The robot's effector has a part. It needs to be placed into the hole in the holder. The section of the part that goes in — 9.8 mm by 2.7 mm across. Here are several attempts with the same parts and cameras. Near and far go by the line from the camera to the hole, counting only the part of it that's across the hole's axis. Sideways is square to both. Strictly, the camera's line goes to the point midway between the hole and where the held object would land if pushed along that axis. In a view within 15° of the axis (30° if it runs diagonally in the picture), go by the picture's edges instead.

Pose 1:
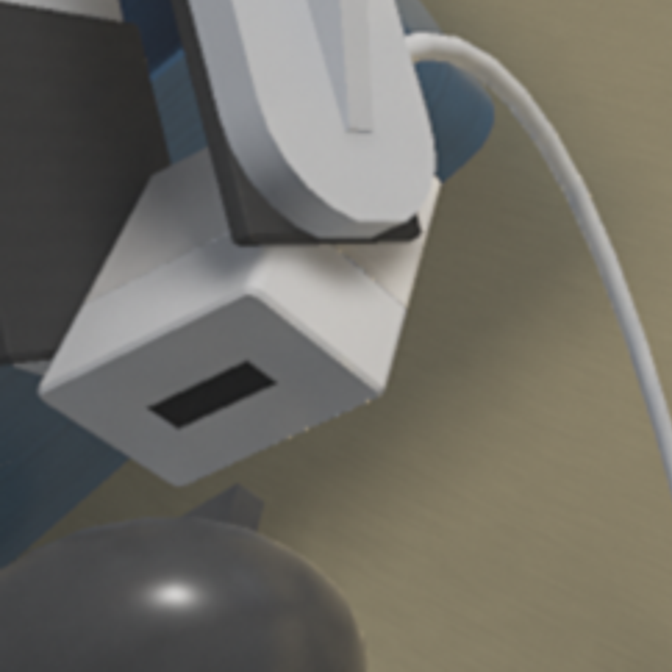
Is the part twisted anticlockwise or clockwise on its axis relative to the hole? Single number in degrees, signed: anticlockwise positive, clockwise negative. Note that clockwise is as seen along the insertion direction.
2
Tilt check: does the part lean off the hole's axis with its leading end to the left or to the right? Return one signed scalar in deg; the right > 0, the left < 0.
-3

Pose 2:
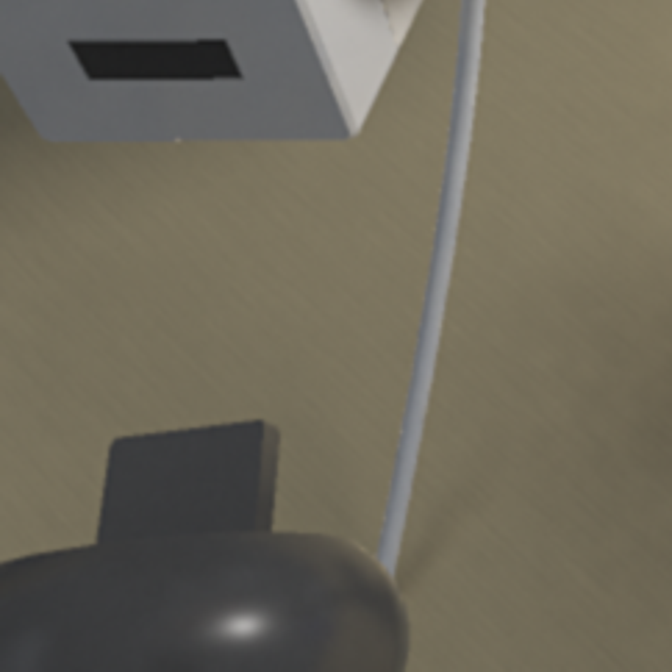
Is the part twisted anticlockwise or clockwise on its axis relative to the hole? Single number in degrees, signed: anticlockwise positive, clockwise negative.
-1
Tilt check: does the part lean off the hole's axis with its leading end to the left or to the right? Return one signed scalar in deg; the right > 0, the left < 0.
-20
